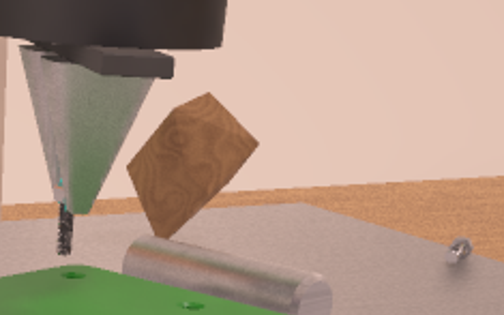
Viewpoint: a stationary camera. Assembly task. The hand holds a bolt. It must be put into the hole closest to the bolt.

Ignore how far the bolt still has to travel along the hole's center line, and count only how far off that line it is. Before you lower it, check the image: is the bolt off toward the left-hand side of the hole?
Yes
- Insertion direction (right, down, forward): [-0.02, 0.95, 0.30]
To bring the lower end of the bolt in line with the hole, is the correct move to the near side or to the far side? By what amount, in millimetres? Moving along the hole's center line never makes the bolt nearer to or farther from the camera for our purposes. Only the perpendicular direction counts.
Unclear from this view: probably between 7.0 mm to the near side and 6.0 mm to the far side. I'd look again from closer, or from another side.
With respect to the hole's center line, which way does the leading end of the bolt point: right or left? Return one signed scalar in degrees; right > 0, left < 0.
-1.0
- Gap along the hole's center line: 7.3 mm
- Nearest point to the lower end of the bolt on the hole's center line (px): (74, 252)
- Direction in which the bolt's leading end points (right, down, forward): [-0.02, 0.92, 0.39]
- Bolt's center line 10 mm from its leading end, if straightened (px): (65, 221)
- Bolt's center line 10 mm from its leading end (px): (65, 222)
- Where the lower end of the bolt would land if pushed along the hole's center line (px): (62, 276)
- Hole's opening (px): (73, 275)
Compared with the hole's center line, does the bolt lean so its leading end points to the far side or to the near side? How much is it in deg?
Can't tell exactly from this view: somewhere between 16.0 degrees to the near side and 17.0 degrees to the far side. A closer look or another angle would help.
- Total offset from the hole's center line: 3.7 mm
